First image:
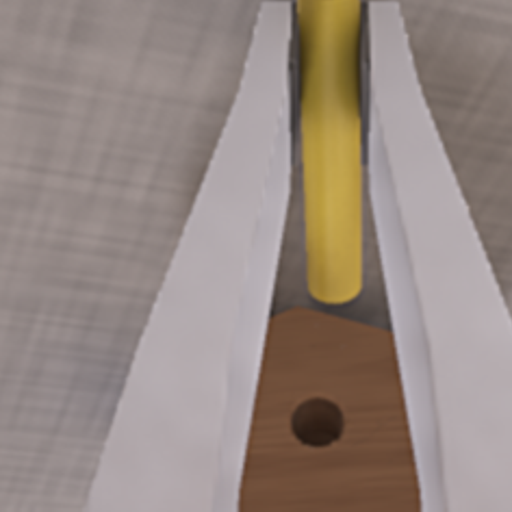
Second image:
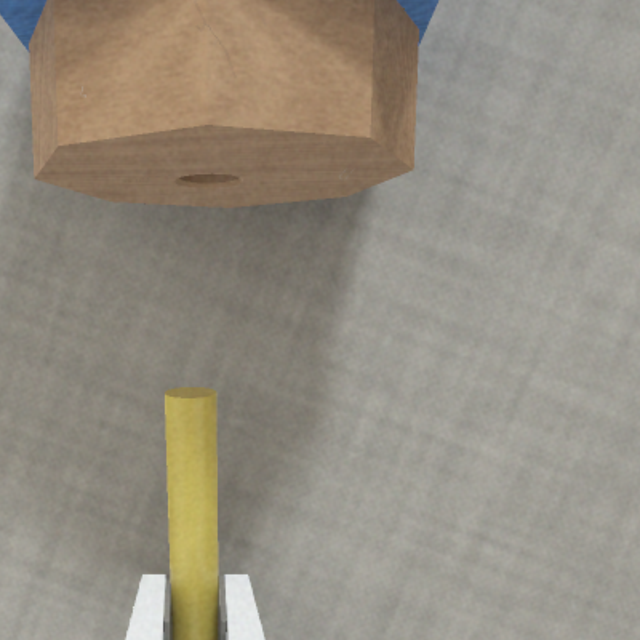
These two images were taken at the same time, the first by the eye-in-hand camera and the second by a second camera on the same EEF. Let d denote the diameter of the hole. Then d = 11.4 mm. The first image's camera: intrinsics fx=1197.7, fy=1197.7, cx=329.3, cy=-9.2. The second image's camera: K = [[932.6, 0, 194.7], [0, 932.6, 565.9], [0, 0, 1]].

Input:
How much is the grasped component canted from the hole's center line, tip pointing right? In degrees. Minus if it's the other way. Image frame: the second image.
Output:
-1
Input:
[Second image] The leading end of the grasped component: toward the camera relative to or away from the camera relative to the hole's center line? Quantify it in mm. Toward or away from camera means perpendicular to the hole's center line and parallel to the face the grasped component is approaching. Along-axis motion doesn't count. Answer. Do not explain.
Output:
7 mm away
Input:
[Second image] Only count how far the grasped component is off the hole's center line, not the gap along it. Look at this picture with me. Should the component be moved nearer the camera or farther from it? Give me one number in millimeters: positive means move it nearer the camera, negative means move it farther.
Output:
+7 mm
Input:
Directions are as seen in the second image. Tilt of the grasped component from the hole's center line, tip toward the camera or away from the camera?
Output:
toward
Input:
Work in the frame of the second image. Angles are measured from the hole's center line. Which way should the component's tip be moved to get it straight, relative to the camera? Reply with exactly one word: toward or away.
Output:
away
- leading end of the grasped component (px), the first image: (334, 283)
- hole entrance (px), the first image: (317, 420)
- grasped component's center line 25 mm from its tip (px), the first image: (332, 183)
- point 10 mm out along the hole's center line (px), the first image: (316, 395)
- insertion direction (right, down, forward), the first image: [0.01, 0.75, 0.66]
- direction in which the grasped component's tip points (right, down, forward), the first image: [0.02, 0.87, 0.50]
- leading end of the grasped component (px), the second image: (190, 392)
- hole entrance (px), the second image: (209, 181)
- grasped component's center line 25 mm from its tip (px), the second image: (192, 508)
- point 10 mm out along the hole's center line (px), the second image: (209, 237)
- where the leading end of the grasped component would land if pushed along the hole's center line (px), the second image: (189, 188)
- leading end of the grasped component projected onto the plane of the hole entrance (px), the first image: (335, 389)
